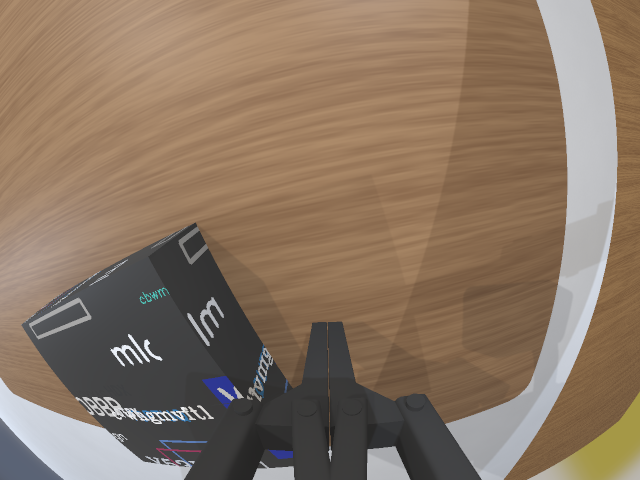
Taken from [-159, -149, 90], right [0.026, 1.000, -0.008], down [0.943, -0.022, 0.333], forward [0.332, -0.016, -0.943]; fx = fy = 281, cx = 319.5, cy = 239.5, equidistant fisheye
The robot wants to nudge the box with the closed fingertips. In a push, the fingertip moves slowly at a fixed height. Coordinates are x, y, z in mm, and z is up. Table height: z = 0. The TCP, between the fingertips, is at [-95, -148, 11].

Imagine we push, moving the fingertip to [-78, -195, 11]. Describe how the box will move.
It slides along with almost no turn.

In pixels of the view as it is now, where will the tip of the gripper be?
[213, 365]

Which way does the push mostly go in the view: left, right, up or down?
left

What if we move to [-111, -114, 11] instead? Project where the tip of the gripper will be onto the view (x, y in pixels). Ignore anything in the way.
[428, 293]
